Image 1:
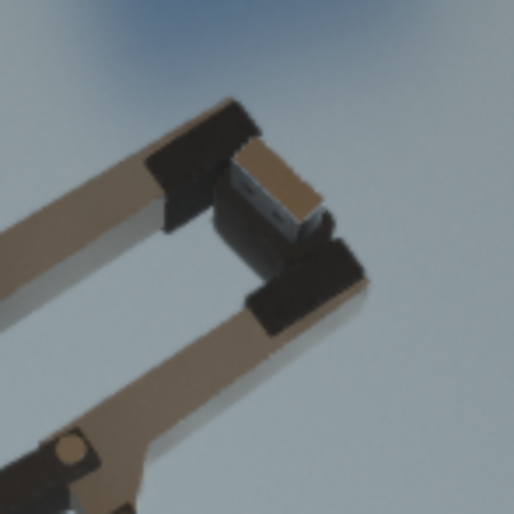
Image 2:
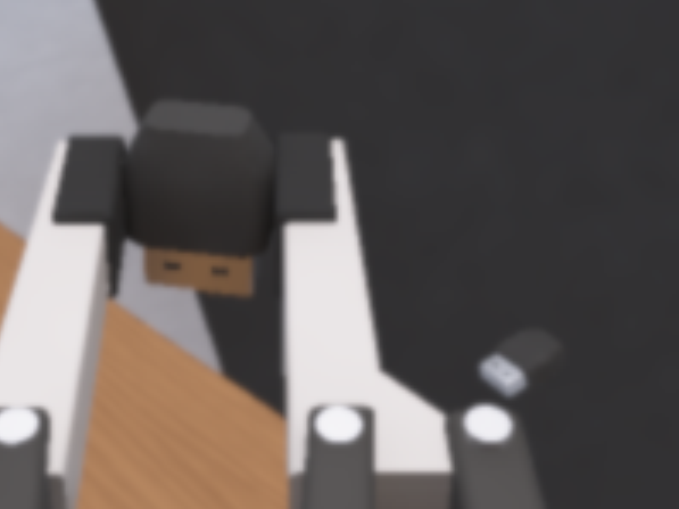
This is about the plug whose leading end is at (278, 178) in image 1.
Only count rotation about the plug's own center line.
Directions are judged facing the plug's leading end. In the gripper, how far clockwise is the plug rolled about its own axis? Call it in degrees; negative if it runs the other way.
-10
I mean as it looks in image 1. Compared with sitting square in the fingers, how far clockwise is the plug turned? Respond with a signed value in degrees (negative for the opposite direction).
-10
